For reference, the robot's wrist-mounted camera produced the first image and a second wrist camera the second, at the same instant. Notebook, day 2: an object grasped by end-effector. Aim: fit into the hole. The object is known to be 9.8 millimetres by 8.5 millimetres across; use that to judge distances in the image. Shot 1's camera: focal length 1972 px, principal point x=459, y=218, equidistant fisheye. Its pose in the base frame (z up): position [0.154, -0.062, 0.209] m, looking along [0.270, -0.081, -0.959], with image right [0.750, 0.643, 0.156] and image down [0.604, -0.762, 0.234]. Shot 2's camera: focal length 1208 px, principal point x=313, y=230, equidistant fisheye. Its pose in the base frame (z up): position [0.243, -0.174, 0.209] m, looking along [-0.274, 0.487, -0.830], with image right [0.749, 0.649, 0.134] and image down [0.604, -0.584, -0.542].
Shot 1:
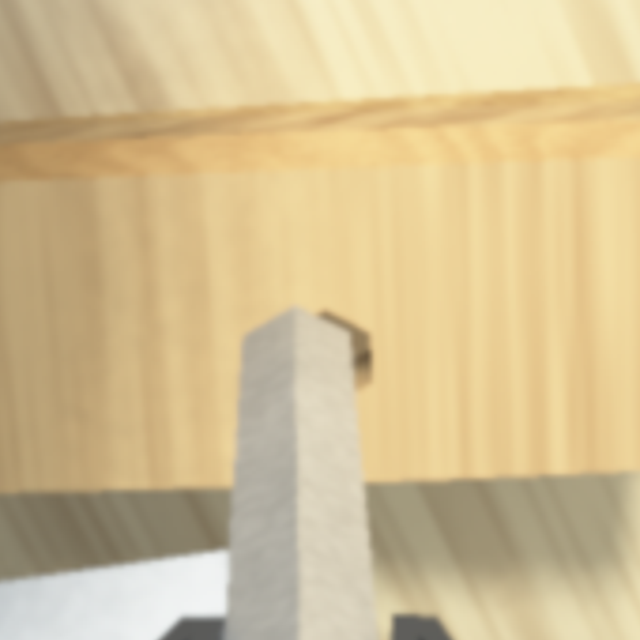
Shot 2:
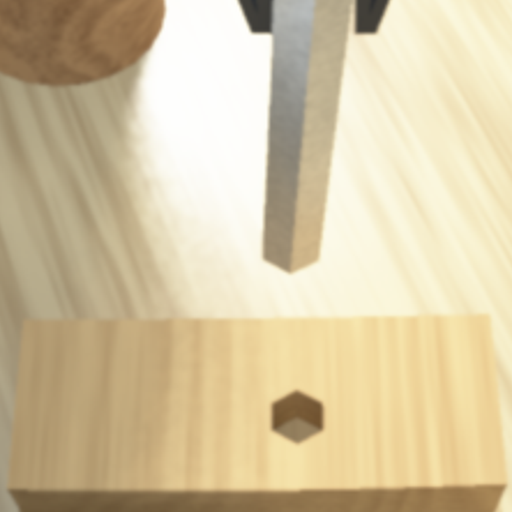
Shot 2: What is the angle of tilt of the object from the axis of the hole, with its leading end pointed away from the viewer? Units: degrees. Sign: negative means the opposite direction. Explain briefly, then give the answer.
If it were straight, the object would be seen about 32° from end-on
It's seen about 30° from end-on
Its back end leans 32 - 30 = 2° toward the viewer, so its leading end points away from the viewer
Answer: +2
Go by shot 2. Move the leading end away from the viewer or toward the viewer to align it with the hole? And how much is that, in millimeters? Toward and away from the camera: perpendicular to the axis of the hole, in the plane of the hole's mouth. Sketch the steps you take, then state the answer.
Shot 2: leading end at x=290, y=248, hole at x=297, y=416
Shot 1: leading end at x=296, y=361, hole at x=327, y=359
Let g be the gap along the axis, d the offset away from shot 2's camera, and s the offset to the right in shot 2
s ≈ -1.1 mm
In shot 2 it looks 24.8 mm out along the axis: 0.41 g + 0.91 d + 0.01 s = 24.8
In shot 1 it looks 0.4 mm out along the axis: 0.31 g - 0.94 d - 0.11 s = 0.4
Solving: g = 35.3 mm, d = 11.4 mm
Answer: Toward, 11.4 mm
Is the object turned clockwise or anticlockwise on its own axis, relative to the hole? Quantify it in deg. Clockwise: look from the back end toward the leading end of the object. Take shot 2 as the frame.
Clockwise, 1°
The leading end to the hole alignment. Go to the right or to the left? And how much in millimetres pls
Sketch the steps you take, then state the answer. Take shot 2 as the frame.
Leading end at x=290, y=248, hole at x=297, y=416
Gap along the axis ≈ 35.3 mm
Pushed straight in, it lands at x=291, y=356
Its miss has a component of 6.2 px to the left
Scale that way ≈ 5.86 px/mm
Offset = 6.2 / 5.86 = 1.1 mm
Answer: Right, 1.1 mm
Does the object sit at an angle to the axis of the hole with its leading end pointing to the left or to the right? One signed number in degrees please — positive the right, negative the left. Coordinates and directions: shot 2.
-3
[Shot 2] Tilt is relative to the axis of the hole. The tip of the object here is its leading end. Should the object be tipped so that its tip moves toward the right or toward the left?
Its tip should move toward the right.
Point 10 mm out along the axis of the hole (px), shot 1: x=324, y=392
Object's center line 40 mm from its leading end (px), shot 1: x=300, y=583
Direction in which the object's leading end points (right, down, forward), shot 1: [-0.08, -0.27, 0.96]
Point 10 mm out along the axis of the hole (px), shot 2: x=297, y=391
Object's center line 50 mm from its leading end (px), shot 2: x=309, y=25
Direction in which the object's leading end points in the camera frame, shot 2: [-0.06, 0.52, 0.85]
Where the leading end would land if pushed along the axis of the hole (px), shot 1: x=312, y=247
